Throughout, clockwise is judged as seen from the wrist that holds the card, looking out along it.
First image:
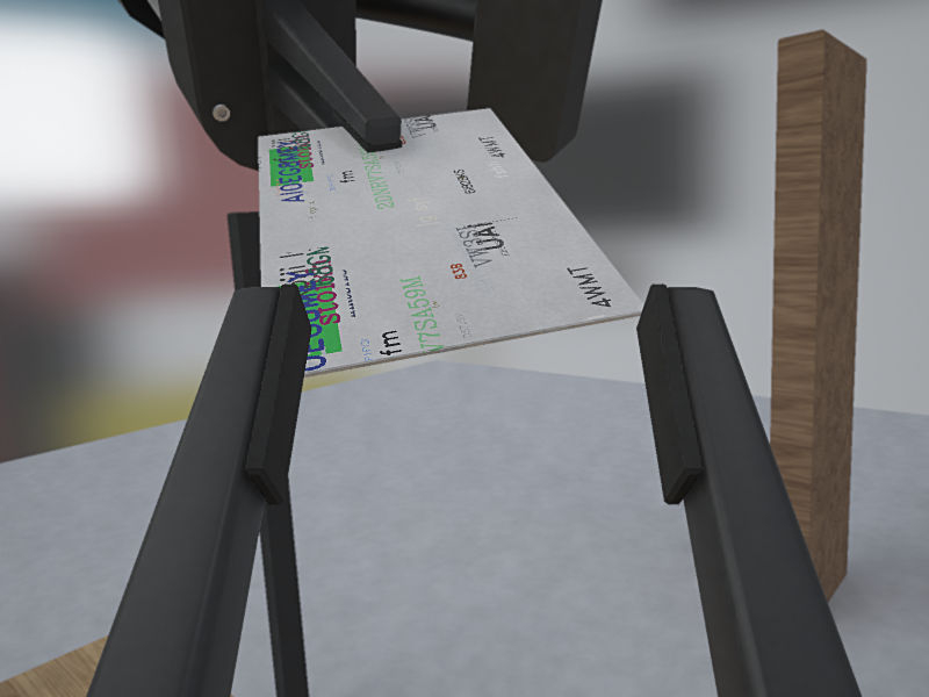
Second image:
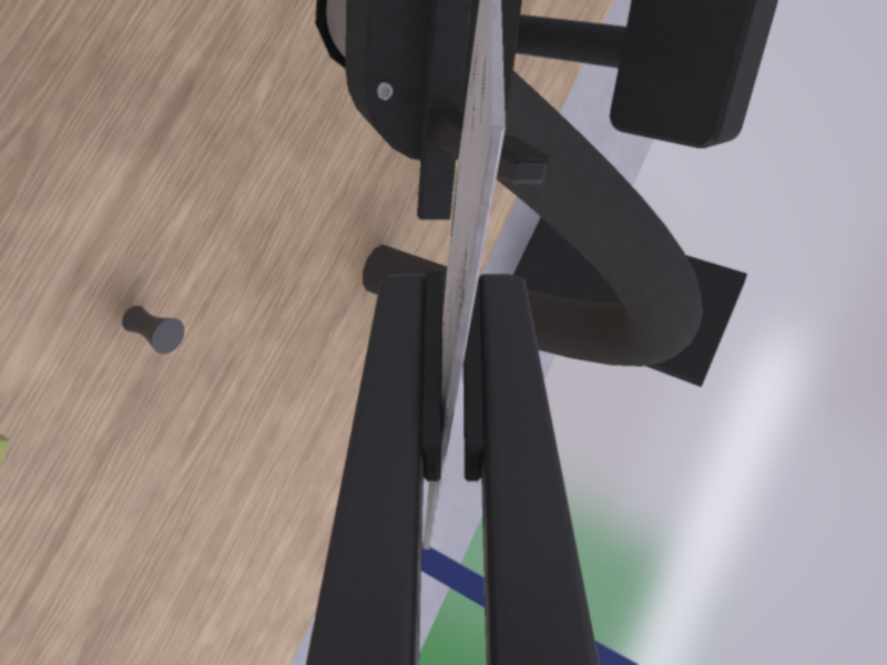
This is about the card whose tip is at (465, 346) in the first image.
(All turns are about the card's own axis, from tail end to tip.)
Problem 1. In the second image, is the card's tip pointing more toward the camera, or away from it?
away
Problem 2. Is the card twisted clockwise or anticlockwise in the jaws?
clockwise
